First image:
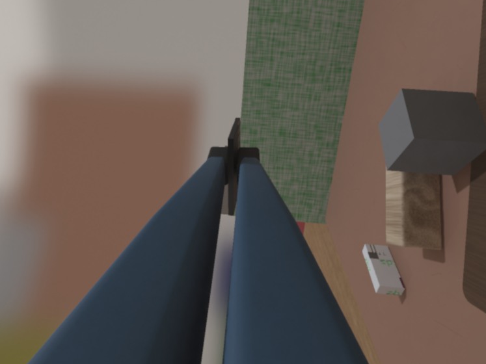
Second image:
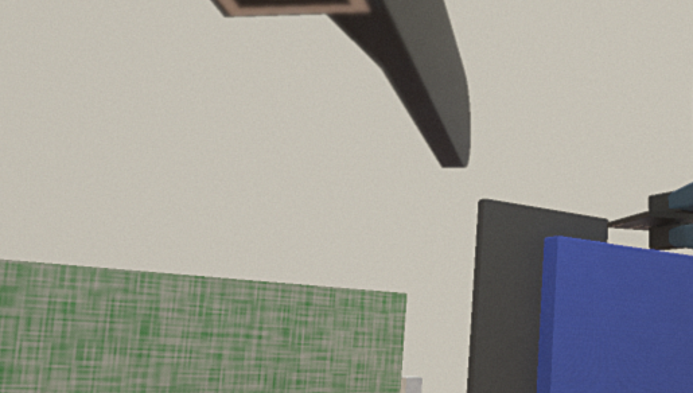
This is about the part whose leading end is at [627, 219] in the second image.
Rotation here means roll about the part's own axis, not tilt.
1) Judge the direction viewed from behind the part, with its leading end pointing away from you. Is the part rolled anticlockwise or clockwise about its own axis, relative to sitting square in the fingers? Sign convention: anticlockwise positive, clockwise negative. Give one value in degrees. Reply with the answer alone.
-4
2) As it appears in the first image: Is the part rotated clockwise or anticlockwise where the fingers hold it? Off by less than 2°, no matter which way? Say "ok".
clockwise
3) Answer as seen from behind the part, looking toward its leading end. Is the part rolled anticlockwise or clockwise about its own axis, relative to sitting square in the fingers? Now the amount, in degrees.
clockwise, 4°
